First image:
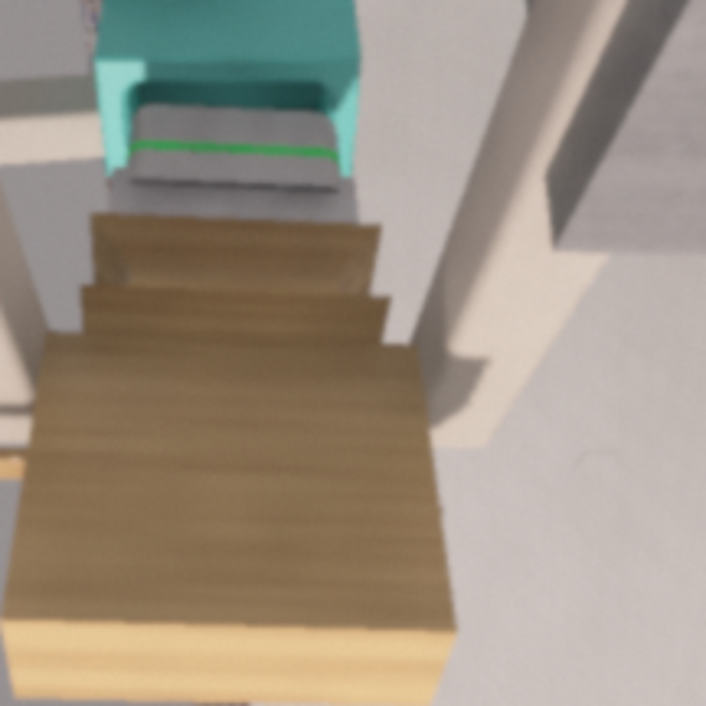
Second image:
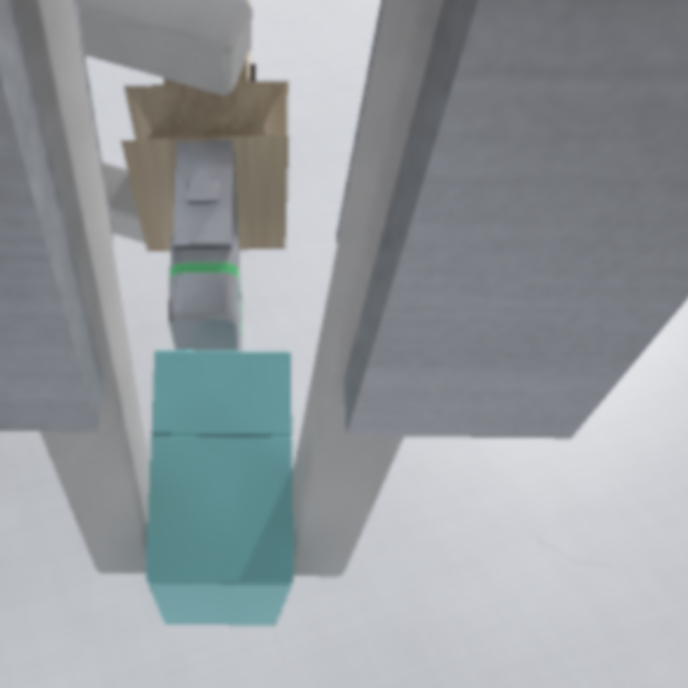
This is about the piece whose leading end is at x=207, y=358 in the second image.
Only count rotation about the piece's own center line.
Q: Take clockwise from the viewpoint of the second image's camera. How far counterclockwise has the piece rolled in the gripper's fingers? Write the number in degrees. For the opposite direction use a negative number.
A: +2.1

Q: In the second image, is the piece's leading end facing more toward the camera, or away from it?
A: Toward

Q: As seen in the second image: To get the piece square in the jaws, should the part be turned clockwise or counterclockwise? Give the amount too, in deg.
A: 2.1° clockwise

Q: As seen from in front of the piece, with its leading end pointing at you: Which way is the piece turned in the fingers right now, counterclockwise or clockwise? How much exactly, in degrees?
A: 2.1° counterclockwise

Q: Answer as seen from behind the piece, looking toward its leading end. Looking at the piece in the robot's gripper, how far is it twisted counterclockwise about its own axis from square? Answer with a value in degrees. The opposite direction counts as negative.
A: -2.1
